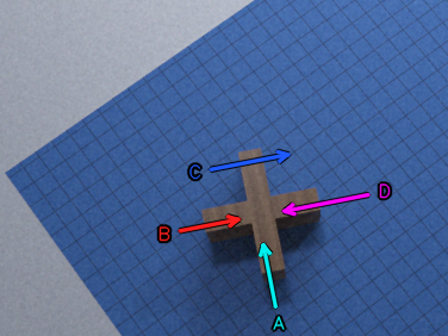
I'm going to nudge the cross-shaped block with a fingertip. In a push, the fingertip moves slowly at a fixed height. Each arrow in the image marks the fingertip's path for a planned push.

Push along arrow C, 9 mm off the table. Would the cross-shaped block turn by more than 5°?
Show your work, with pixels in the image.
The push goes from [211, 169] to [287, 154].
In the image, it goes mostly right.
The center of mass is at [262, 215].
The push's line passes above the center of mass.
Pushing right, above the center of mass, turns it clockwise.
Answer: Yes
